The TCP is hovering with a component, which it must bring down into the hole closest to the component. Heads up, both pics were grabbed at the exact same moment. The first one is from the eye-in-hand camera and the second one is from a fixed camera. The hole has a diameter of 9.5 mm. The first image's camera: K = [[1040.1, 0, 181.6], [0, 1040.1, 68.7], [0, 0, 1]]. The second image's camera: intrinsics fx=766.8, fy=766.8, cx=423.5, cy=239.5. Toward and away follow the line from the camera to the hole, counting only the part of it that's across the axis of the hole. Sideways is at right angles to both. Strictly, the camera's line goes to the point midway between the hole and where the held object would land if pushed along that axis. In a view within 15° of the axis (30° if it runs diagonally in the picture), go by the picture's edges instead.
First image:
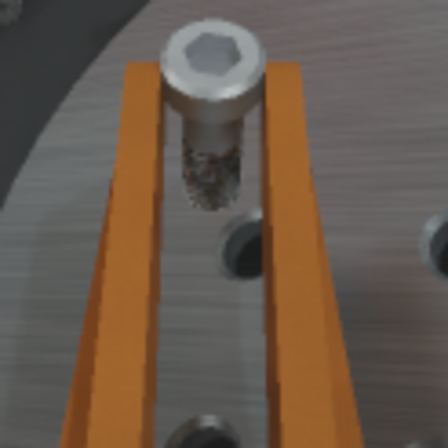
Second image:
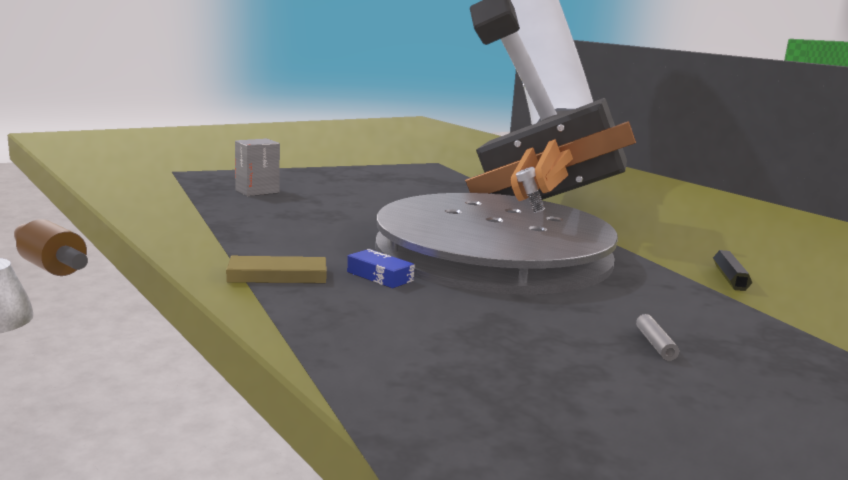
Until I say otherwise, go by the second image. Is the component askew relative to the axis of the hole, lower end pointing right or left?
right
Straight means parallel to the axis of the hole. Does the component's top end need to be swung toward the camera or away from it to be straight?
The top end needs to be swung toward the camera.
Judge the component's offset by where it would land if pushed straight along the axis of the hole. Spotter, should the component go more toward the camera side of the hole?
No
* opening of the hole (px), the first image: (249, 244)
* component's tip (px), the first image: (212, 188)
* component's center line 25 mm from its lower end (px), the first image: (212, 68)
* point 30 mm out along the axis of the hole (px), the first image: (149, 125)
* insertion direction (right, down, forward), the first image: [0.46, 0.60, 0.66]
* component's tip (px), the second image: (539, 210)
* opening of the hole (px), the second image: (537, 228)
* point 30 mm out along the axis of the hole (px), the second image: (542, 183)
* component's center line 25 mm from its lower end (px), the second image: (525, 174)
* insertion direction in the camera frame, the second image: [-0.06, 0.95, 0.29]
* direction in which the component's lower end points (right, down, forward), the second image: [0.36, 0.92, 0.14]
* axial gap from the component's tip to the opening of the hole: 12.4 mm
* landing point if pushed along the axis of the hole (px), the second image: (537, 229)
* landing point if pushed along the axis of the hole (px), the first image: (249, 233)
